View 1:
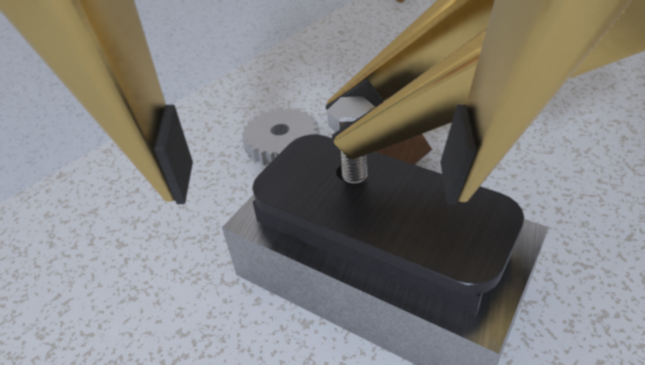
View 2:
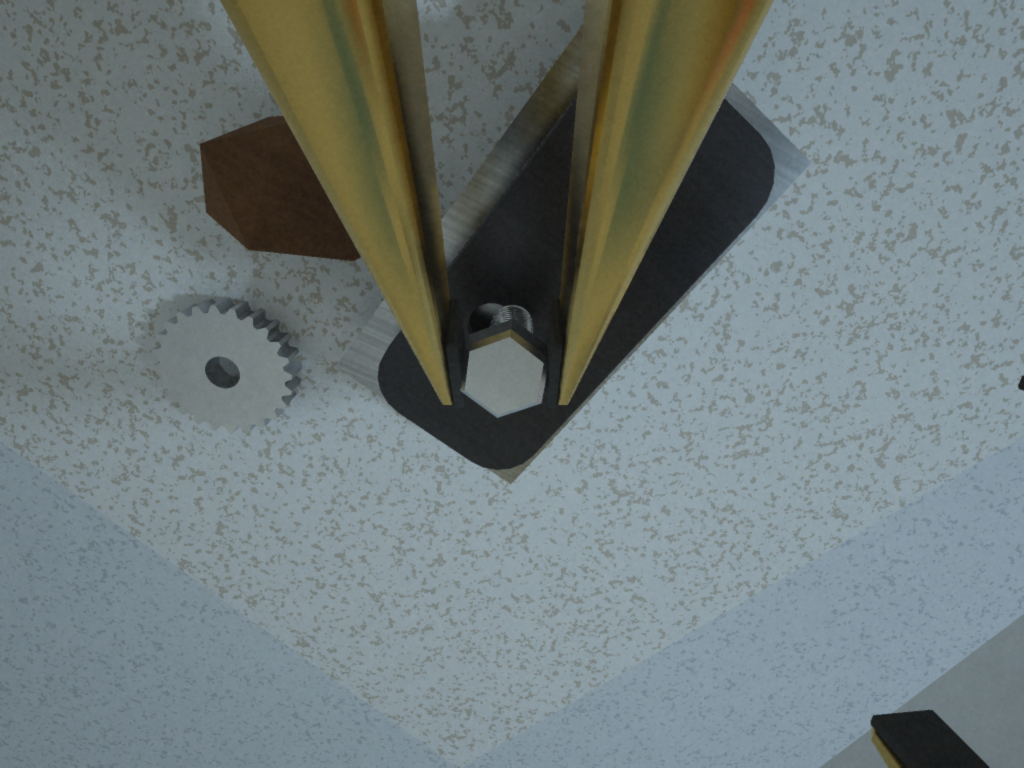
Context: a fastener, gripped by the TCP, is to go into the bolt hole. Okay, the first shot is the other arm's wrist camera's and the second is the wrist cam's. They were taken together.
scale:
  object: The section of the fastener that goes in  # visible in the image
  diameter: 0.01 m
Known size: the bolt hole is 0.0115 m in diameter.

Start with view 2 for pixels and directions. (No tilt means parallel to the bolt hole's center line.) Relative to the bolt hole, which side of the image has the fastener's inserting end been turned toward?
Right

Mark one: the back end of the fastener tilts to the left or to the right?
left

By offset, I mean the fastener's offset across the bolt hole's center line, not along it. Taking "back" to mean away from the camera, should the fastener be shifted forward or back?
back

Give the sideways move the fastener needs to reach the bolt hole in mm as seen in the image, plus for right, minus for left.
-5.0 mm
